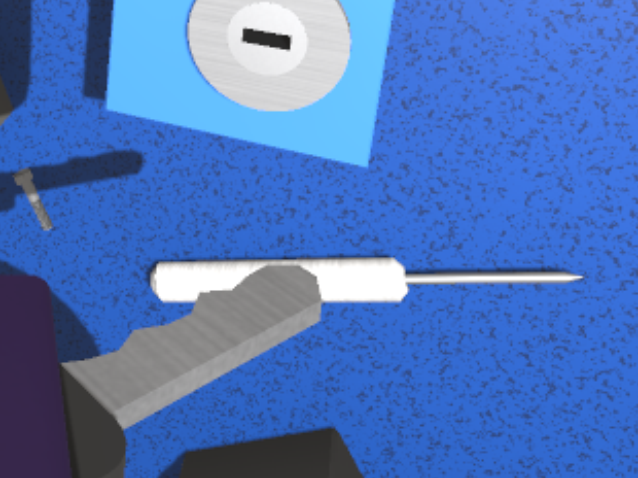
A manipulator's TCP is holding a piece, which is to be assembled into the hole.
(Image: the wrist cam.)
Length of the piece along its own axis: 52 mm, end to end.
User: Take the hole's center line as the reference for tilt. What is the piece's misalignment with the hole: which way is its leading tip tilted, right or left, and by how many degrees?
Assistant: Right, 34 degrees
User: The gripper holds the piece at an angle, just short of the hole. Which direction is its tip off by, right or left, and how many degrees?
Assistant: Right, 34 degrees
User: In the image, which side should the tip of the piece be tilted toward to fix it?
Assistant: Left
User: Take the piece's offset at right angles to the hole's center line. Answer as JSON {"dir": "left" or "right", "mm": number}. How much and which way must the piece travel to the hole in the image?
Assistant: {"dir": "left", "mm": 12.3}
